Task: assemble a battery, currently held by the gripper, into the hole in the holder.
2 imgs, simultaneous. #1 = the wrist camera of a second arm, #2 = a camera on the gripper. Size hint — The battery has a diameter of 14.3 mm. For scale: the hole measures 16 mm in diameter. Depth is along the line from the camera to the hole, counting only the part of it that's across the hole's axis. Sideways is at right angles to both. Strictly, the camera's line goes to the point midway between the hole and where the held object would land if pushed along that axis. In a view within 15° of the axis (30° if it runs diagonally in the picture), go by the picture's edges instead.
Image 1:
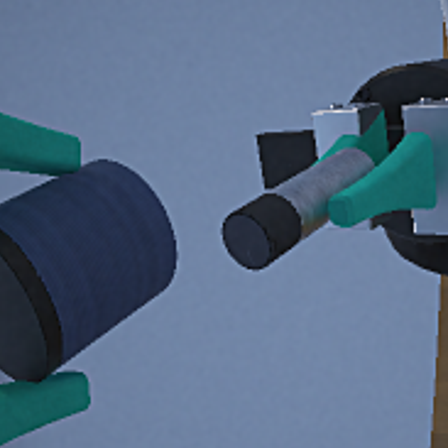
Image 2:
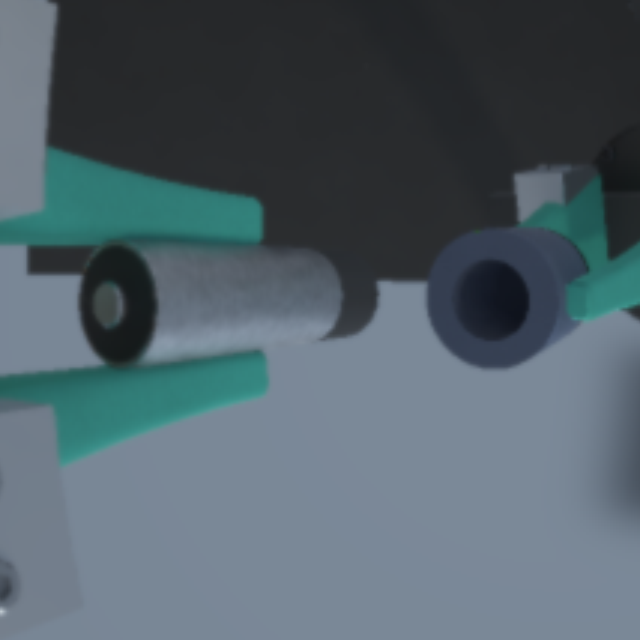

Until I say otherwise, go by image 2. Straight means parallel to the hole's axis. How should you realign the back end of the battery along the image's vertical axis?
Tilt it down
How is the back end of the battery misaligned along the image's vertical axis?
Tilted up
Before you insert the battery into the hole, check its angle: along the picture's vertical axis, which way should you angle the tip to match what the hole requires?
Up
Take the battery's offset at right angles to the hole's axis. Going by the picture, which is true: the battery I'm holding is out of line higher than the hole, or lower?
higher
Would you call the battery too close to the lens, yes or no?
No
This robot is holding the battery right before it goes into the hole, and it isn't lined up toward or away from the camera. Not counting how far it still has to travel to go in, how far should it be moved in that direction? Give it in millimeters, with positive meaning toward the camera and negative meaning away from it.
+13.9 mm
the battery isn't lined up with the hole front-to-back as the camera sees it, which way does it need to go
forward, toward the camera
